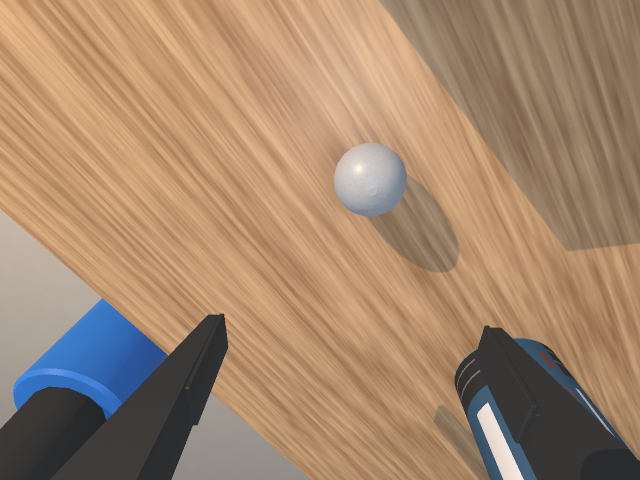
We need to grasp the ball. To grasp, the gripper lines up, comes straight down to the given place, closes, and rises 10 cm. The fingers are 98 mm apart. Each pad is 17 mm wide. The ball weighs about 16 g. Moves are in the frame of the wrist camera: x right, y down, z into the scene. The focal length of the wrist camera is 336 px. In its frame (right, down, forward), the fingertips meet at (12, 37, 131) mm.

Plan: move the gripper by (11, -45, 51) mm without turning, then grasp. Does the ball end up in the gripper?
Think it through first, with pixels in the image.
Open fingertips: (272, 223) and (454, 229)
Their height above the table: 23 mm
Way in: clear.
The fingers overlap it by 5 mm from their tips.
They only catch its edge, so the first finger pushes it aside.
Answer: No.

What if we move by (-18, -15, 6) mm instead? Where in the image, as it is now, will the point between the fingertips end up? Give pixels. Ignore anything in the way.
(305, 294)

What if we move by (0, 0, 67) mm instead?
(340, 303)
